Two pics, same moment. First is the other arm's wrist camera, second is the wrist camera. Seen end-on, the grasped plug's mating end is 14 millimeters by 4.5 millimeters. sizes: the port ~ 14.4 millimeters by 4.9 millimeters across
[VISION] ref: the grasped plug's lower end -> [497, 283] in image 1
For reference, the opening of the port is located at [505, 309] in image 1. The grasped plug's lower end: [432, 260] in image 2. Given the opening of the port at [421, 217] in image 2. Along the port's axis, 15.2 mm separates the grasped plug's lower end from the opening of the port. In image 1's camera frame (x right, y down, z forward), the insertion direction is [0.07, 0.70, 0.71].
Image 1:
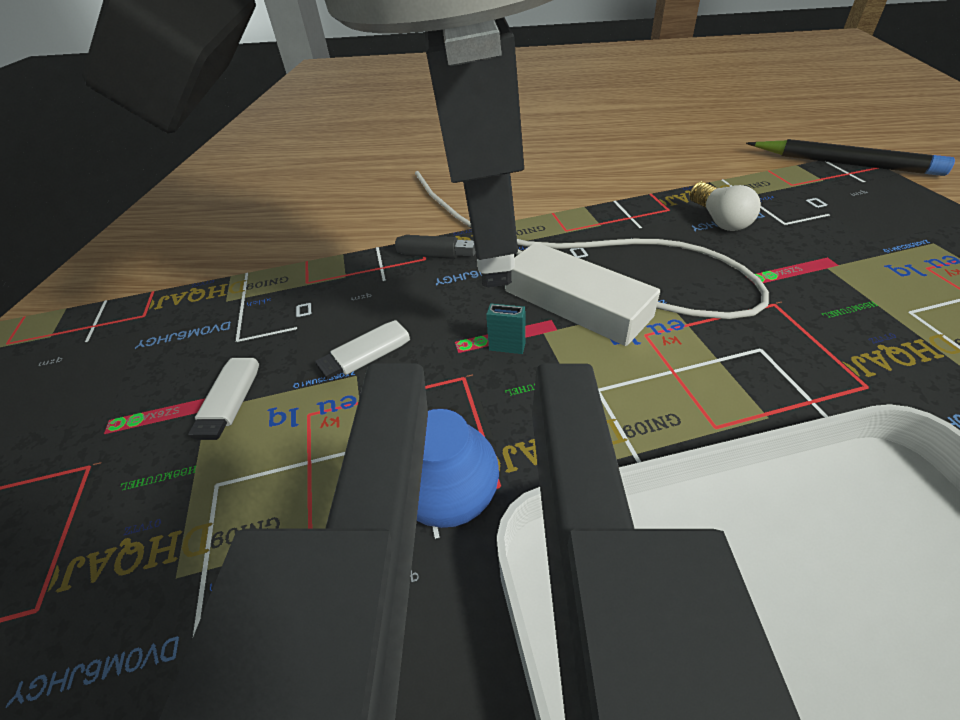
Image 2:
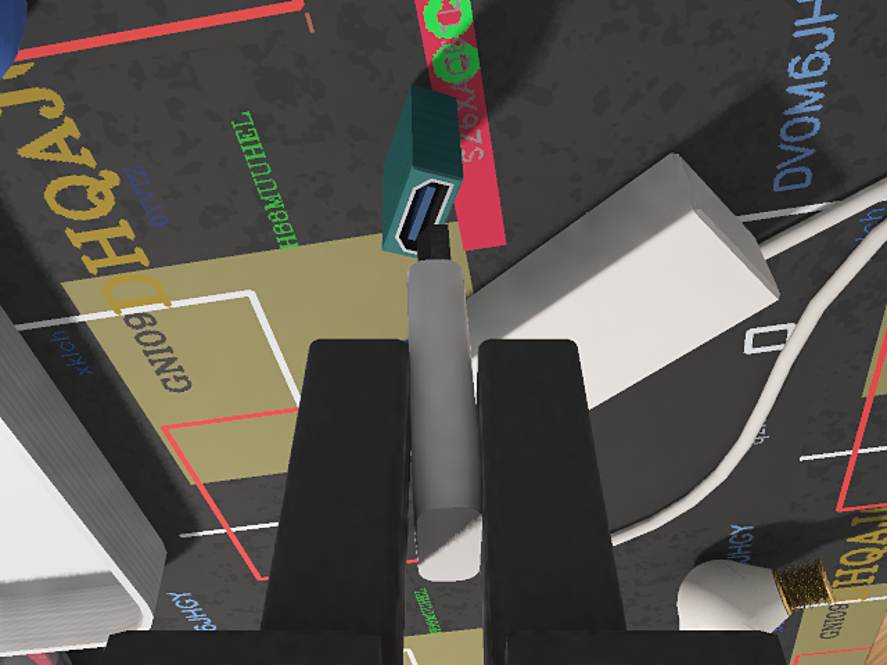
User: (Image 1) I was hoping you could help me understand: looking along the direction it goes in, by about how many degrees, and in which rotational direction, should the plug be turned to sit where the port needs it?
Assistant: 18° clockwise
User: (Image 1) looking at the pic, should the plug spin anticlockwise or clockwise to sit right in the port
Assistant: clockwise
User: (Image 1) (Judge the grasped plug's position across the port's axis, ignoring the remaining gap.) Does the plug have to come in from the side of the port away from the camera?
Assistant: Yes
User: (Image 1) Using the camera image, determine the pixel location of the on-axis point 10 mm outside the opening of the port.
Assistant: [505, 293]
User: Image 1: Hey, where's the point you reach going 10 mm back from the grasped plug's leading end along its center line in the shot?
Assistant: [496, 266]
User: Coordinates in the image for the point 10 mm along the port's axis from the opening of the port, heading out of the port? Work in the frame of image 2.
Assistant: [422, 256]
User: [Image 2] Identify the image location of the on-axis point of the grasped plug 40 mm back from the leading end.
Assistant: [445, 484]
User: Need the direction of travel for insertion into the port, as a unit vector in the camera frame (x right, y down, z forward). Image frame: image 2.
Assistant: [-0.04, -0.71, 0.71]
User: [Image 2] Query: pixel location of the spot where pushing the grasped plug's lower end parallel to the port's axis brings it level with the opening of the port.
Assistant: [430, 199]
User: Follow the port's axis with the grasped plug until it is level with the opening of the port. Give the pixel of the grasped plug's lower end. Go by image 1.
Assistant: [498, 308]
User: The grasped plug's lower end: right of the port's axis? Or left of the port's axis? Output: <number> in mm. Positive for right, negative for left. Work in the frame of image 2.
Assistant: 1.5
